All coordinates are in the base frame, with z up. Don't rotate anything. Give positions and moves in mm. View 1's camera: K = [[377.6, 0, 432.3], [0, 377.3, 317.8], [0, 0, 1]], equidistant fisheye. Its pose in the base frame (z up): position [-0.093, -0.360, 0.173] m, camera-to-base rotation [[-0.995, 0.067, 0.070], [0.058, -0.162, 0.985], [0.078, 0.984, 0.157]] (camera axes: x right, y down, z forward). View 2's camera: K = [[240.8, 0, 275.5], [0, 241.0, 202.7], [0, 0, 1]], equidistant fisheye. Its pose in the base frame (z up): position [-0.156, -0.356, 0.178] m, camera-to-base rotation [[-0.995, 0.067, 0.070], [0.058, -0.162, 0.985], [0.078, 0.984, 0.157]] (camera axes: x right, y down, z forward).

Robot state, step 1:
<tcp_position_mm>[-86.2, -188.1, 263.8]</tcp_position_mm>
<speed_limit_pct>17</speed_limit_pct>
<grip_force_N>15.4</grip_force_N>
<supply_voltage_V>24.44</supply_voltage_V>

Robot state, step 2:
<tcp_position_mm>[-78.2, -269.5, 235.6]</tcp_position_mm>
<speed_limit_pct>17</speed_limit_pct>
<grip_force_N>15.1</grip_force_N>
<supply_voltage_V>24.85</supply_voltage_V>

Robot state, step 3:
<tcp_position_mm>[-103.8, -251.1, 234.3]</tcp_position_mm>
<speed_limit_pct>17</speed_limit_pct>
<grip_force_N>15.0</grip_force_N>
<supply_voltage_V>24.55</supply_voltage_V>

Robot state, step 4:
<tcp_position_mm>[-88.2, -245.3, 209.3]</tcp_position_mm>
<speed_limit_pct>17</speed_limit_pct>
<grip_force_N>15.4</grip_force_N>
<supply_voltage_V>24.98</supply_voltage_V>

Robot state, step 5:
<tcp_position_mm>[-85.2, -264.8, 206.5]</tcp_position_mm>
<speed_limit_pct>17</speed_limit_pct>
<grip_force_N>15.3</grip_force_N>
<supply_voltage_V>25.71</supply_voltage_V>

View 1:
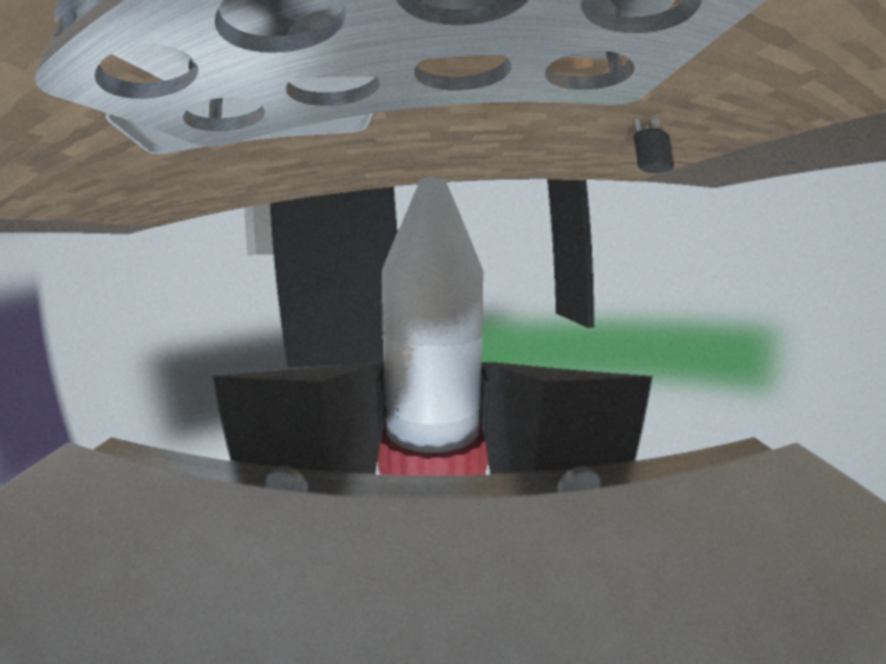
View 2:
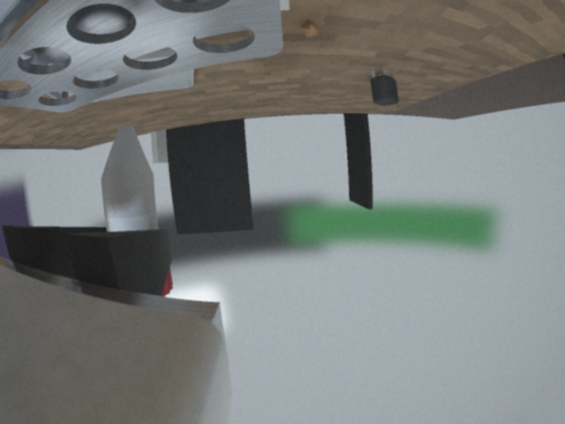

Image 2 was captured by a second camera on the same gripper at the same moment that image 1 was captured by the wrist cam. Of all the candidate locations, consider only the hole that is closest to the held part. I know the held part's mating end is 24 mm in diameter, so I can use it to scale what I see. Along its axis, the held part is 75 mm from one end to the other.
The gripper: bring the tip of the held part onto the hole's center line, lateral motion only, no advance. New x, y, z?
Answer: [-95.2, -261.1, 206.5]
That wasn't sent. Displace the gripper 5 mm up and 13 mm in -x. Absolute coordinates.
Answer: [-98.2, -264.8, 211.5]
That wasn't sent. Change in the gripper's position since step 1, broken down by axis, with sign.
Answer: [1.0, -76.7, -57.3]
